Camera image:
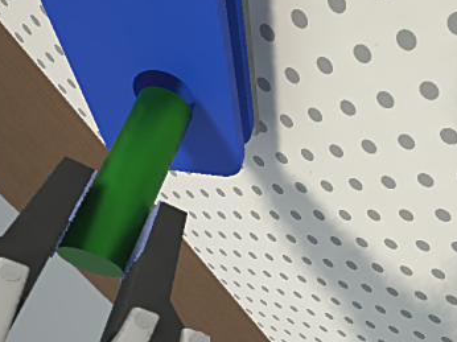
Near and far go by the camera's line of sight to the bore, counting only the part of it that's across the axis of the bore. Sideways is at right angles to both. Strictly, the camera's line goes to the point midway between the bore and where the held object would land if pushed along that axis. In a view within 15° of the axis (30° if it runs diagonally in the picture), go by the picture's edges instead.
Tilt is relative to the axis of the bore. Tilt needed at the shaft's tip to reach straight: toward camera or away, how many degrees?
Away, 8.3°
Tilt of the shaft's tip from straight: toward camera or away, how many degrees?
Toward, 8.3°
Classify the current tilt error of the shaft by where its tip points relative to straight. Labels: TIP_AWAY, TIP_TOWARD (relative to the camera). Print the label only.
TIP_TOWARD
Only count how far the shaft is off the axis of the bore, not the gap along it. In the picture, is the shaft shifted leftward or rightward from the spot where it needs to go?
It's shifted rightward.
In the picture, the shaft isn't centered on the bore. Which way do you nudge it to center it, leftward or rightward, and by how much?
Leftward, 2.2 mm
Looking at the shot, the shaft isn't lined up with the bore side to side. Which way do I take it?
Left
